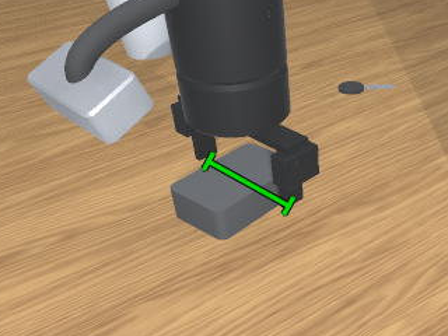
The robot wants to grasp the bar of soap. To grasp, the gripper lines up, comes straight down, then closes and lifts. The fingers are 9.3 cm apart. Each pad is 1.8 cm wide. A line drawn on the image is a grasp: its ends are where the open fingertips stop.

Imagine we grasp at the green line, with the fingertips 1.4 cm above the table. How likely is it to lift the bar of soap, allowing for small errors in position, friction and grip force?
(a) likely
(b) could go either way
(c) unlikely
a
